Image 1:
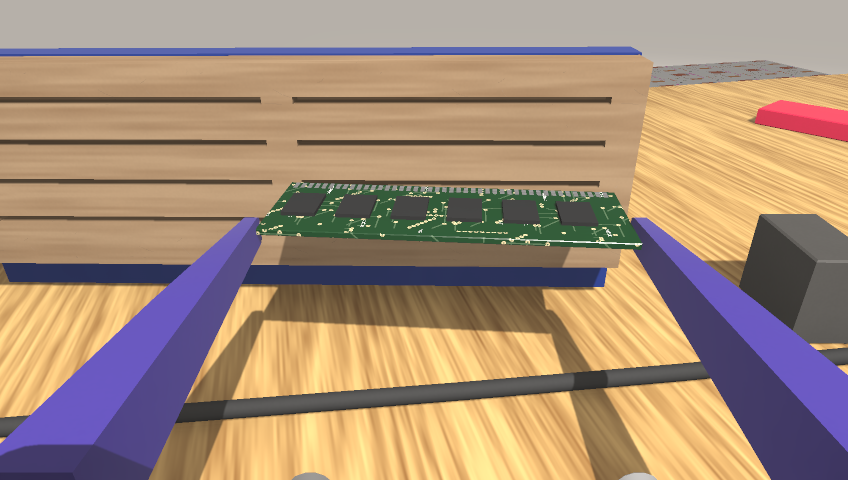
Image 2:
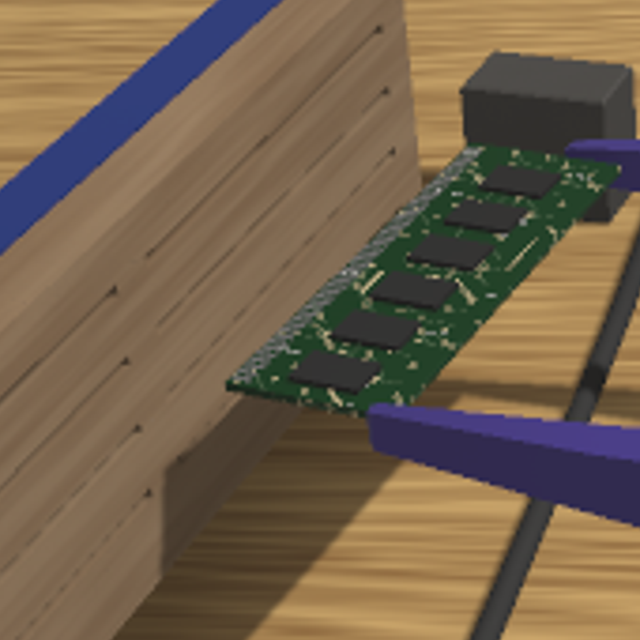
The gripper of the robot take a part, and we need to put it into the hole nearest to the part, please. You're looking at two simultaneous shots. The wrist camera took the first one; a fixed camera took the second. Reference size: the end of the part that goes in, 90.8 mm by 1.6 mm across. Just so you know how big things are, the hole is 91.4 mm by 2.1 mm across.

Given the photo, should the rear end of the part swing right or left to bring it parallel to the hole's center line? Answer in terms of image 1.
Right
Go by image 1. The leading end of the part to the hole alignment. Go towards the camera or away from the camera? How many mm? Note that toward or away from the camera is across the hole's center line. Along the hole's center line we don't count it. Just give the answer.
3.6 mm away
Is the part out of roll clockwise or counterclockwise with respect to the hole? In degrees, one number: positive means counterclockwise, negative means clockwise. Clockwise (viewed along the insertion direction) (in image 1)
-0.4
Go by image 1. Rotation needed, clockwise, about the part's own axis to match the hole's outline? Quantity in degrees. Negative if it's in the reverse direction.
-0.4
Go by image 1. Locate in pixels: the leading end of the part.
[449, 189]
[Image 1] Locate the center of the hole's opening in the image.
[449, 183]
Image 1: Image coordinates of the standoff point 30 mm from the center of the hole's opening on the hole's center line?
[450, 226]
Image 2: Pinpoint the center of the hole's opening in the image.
[289, 265]
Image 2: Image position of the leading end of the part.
[356, 257]
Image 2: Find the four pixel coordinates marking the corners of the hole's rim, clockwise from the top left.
[390, 149], [391, 160], [173, 397], [171, 386]
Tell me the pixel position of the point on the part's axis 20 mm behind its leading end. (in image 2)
[458, 275]
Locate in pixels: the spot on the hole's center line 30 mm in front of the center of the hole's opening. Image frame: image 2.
[444, 287]
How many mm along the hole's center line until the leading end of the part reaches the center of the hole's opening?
13.5 mm
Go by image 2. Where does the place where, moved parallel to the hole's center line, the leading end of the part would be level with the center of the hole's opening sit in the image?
[287, 247]
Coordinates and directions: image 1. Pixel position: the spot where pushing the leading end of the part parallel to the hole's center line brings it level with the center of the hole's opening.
[449, 172]
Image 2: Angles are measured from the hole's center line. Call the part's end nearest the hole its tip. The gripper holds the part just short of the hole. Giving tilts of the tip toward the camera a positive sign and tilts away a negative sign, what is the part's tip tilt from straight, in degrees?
-2.8°
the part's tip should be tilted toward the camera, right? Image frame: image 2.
yes
